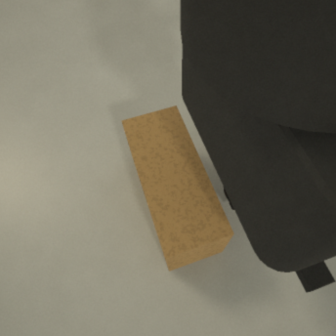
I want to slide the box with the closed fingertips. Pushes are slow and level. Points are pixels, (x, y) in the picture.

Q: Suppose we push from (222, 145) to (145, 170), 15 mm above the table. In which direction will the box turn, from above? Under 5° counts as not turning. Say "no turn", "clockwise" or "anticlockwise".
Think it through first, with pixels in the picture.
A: In the picture, it goes mostly left.
The center of mass is at (172, 187). Projected to the push's height, it's at (173, 192).
The push's line passes above the center of mass.
Pushing left, above the center of mass, turns it counterclockwise.
Answer: anticlockwise
